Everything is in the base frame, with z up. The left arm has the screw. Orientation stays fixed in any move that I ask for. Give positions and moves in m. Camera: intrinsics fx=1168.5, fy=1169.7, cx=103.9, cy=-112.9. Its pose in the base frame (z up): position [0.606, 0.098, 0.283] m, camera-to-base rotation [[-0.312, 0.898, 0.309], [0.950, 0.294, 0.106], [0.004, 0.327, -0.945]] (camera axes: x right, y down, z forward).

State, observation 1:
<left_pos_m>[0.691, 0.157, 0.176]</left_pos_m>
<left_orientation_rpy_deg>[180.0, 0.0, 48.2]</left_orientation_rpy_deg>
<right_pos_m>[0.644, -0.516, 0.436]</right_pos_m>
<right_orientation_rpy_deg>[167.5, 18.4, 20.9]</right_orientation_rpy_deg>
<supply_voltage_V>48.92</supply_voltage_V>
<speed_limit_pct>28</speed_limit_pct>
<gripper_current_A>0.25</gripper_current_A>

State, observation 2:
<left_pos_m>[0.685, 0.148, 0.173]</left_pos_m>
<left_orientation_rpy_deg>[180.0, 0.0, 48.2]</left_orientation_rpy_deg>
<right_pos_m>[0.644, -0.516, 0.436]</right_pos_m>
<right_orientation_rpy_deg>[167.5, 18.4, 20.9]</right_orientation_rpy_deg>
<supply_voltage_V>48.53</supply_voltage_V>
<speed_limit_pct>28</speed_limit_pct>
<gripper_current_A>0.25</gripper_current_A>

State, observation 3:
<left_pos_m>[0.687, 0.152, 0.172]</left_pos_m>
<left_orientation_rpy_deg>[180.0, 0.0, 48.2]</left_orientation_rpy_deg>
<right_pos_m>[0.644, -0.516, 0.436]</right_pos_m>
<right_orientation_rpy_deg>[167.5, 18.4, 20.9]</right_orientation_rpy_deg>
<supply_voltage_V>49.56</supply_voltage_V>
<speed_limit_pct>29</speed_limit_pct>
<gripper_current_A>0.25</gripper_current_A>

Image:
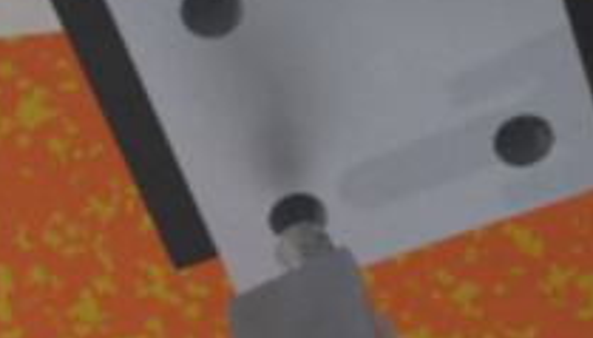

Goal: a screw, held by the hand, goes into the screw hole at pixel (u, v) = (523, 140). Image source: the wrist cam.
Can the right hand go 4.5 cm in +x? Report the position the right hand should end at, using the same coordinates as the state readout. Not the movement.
[0.689, -0.516, 0.436]
